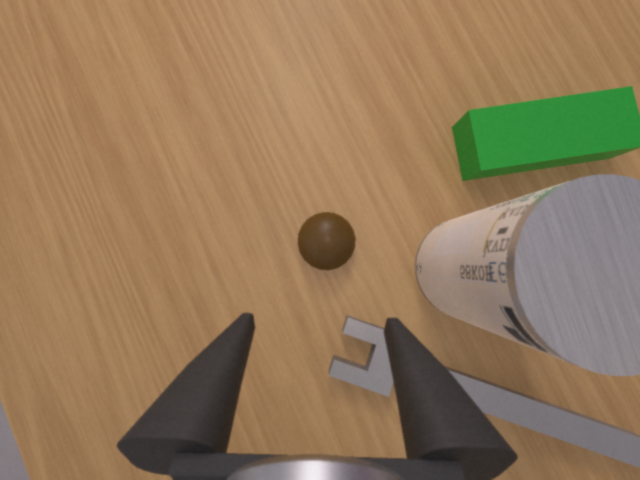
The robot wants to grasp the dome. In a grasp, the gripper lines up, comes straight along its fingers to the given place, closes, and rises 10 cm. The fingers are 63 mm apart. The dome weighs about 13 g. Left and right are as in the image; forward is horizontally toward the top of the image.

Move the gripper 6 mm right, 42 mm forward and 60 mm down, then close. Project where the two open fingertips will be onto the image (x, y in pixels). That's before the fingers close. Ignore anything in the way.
(282, 241) and (372, 245)

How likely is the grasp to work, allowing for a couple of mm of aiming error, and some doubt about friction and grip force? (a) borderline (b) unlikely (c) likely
a

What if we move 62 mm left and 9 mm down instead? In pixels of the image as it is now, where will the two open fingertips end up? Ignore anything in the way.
(137, 317) and (260, 321)

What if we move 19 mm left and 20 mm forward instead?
(215, 279) and (345, 283)

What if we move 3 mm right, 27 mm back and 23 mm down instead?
(267, 362) and (380, 366)

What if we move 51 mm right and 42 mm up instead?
(377, 345) and (562, 351)
